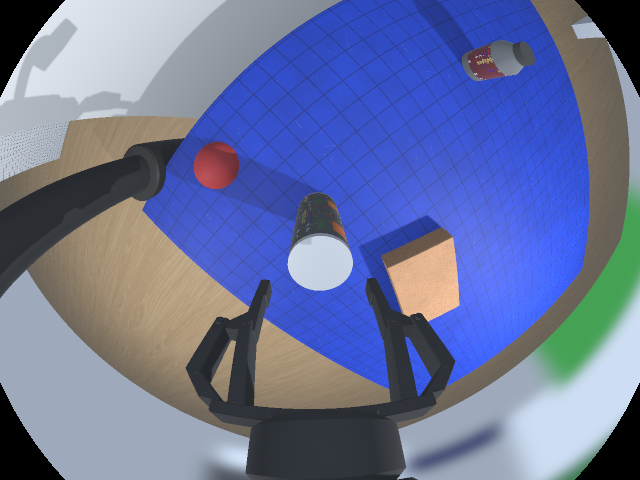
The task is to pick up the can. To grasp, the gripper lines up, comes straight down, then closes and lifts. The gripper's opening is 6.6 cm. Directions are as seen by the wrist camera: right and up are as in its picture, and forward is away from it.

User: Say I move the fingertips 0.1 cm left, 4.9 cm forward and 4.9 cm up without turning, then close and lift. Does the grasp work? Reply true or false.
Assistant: false

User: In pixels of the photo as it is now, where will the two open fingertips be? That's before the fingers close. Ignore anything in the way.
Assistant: (281, 220) and (353, 220)

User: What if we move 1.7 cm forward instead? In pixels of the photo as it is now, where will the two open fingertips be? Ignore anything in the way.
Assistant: (275, 281) and (361, 280)

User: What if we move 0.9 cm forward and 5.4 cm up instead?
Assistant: (273, 210) and (363, 209)

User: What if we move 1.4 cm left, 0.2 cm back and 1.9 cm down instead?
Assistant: (252, 311) and (346, 311)

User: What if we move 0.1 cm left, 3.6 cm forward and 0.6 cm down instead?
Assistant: (279, 284) and (356, 282)

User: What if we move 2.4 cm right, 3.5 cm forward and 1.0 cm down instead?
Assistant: (308, 289) and (384, 286)

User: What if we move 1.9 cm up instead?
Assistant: (270, 259) and (366, 258)

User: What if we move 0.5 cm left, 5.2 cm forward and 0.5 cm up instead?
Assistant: (278, 268) and (349, 267)

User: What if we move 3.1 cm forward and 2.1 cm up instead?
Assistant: (278, 253) and (358, 252)
